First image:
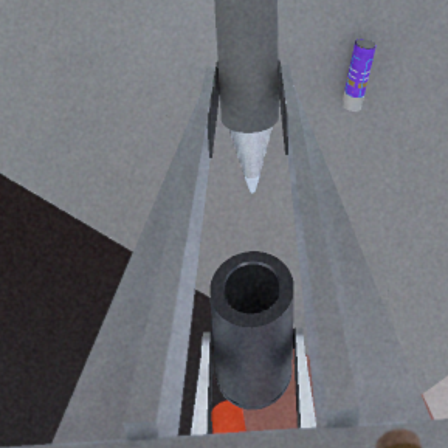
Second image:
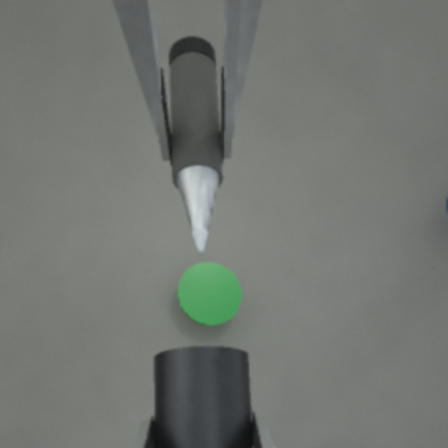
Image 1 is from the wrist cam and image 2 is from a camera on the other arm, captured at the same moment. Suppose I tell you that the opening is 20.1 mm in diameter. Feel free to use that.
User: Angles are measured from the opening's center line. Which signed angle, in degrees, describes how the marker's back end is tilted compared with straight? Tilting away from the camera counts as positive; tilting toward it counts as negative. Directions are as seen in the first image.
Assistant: +3°
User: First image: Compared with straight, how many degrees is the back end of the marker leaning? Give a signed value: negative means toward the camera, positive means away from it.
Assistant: +3°
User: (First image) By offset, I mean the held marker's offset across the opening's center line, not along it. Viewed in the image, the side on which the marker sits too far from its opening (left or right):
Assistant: Right
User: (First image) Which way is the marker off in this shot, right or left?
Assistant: It's off to the right.
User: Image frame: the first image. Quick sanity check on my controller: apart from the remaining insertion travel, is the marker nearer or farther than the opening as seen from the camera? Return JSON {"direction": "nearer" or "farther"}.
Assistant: {"direction": "farther"}
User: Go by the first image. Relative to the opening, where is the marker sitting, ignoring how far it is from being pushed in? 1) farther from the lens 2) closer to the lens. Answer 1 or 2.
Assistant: 1
